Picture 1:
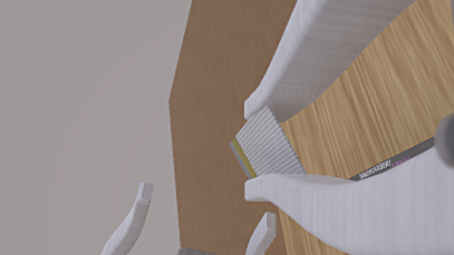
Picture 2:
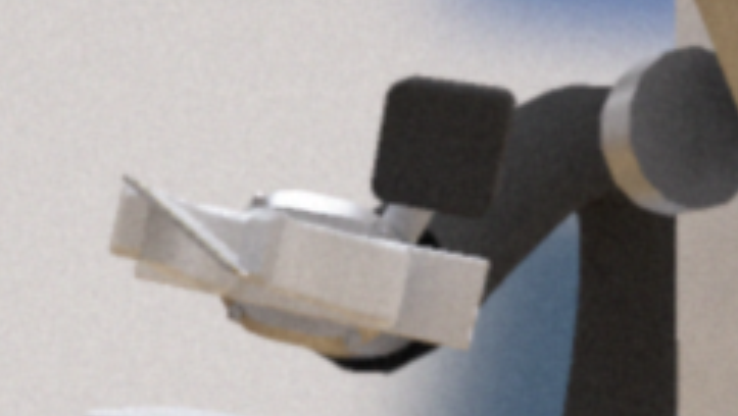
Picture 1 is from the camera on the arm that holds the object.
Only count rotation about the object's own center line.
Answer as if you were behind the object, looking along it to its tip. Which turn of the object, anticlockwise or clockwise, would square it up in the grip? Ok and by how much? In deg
Clockwise, 29 deg
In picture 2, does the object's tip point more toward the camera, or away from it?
Toward
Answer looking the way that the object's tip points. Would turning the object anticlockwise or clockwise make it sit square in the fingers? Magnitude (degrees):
Clockwise, 29 deg
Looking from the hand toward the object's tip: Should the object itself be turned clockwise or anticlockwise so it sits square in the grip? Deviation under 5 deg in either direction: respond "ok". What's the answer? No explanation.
Clockwise
